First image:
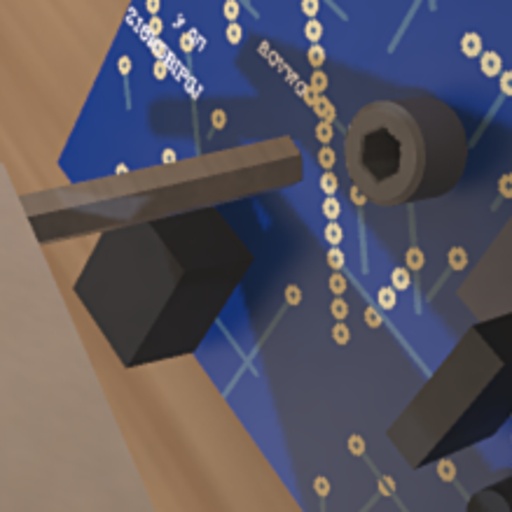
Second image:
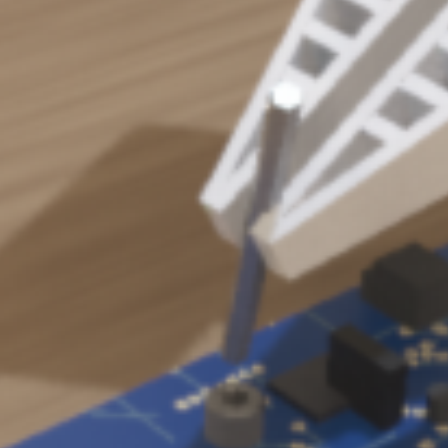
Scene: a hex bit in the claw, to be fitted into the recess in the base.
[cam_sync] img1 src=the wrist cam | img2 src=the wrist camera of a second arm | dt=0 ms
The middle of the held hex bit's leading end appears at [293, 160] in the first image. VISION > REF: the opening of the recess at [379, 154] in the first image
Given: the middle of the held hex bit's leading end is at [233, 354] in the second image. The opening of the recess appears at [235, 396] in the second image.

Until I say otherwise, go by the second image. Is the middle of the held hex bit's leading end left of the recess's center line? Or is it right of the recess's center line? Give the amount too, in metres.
Left, 0.0003 m

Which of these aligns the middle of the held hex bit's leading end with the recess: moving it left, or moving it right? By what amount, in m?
Right, 0.0003 m

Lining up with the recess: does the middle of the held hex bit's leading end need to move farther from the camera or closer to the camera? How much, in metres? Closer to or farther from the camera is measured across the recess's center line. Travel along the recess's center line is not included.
Farther, 0.0013 m

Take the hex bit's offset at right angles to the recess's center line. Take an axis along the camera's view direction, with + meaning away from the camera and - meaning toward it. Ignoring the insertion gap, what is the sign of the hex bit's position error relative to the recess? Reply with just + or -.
-

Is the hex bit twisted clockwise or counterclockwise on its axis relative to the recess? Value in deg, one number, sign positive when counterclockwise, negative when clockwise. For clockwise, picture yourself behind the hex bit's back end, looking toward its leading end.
-1

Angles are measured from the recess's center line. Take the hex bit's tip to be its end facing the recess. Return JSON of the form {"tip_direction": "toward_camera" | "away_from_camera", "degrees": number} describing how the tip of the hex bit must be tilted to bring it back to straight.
{"tip_direction": "toward_camera", "degrees": 21}

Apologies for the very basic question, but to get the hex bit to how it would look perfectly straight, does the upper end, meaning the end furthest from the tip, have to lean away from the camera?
Yes

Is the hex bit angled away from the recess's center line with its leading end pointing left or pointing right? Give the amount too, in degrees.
Left, 5°

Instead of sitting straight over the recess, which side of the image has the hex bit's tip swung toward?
Left
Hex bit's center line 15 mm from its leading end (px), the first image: [49, 216]
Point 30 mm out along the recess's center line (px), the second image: [246, 148]
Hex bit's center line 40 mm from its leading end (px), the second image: [285, 100]
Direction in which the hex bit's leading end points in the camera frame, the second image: [-0.10, 0.48, 0.87]
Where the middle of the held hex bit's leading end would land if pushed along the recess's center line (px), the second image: [231, 403]
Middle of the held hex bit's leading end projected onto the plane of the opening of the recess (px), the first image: [363, 151]
